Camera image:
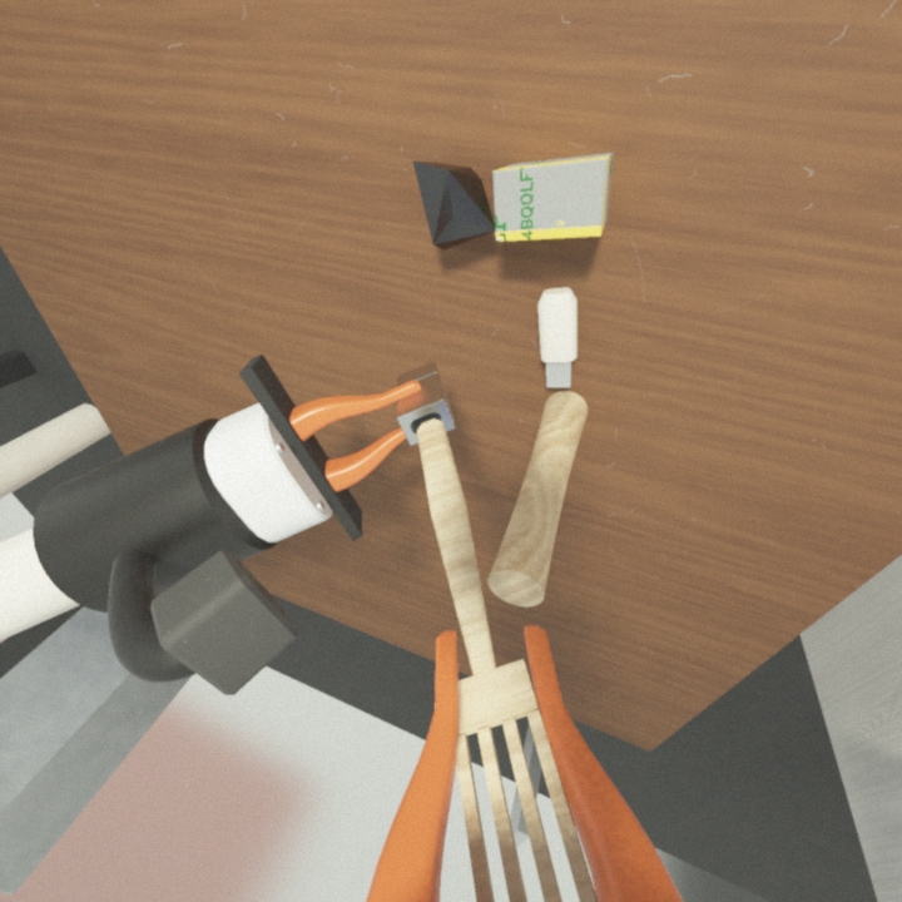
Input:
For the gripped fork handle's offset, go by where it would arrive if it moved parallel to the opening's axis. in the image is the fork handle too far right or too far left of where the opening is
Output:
too far right
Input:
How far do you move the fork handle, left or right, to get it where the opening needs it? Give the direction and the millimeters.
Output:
1.2 mm left
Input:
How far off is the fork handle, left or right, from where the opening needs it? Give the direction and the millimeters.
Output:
1.2 mm right
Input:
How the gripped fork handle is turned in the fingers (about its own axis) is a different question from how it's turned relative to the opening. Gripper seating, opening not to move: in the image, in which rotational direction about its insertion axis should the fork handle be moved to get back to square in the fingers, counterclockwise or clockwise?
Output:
Clockwise
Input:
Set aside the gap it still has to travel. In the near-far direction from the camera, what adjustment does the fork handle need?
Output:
Move it farther from the camera.
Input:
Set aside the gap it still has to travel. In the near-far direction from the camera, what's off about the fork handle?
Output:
It's too near the camera.
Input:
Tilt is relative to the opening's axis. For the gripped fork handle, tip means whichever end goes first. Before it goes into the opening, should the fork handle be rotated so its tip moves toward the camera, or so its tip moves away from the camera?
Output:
It should be rotated so its tip moves away from the camera.
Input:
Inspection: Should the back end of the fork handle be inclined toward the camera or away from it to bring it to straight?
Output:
The back end should be inclined 7.0° toward the camera.
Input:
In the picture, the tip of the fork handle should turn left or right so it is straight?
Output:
right
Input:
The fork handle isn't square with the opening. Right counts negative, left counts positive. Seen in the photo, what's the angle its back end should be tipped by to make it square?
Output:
2.3°
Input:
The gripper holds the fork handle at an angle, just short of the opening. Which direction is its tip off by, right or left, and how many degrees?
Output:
Left, 2.3 degrees
